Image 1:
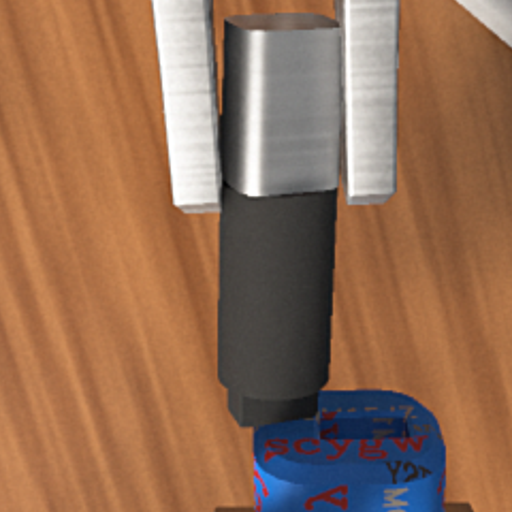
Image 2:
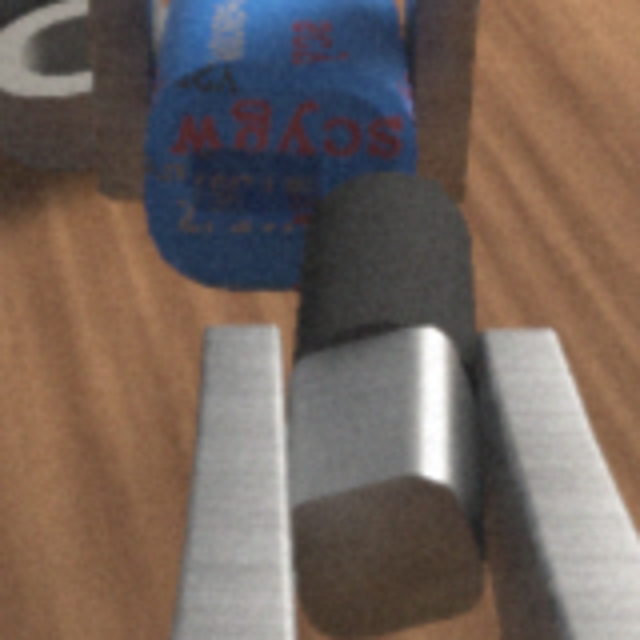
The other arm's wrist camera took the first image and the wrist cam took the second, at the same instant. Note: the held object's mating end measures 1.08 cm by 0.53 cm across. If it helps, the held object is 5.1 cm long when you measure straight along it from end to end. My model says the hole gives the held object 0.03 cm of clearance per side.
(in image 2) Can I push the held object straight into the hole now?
No. Tilt the held object's rear end 3° to the right, pivoting on its tip. Turn it 19° clockwise, as seen from its rear end. Shift the held object 11 mm to the left and 3 mm toward the viewer. Then slide it straight in.

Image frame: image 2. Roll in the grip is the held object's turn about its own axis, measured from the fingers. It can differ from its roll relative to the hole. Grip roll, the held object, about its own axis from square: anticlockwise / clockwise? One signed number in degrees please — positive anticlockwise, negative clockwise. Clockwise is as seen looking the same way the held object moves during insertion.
19

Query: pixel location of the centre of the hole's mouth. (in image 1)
[363, 424]

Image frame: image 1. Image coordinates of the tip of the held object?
[272, 413]

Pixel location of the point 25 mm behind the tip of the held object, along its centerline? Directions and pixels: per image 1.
[277, 232]

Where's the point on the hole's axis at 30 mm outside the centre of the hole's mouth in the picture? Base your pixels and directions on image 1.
[364, 204]

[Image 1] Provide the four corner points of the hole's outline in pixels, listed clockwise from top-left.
[317, 414], [405, 412], [411, 435], [320, 437]

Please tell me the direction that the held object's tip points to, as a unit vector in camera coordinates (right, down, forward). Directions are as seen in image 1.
[-0.01, 0.95, 0.31]

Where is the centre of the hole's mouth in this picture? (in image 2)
[257, 186]

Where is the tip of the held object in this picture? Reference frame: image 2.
[387, 218]

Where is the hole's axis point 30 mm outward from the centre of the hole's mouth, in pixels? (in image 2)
[250, 347]

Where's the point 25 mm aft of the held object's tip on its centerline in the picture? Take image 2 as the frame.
[385, 361]

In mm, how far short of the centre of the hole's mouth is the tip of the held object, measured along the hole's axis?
0 mm

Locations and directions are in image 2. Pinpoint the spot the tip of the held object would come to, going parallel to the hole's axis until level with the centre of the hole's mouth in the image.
[387, 216]

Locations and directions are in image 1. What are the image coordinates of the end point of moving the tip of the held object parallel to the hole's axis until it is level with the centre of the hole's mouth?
[272, 416]

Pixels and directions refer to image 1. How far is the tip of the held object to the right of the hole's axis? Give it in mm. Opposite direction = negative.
-12

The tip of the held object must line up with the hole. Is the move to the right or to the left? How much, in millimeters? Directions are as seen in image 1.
12 mm right
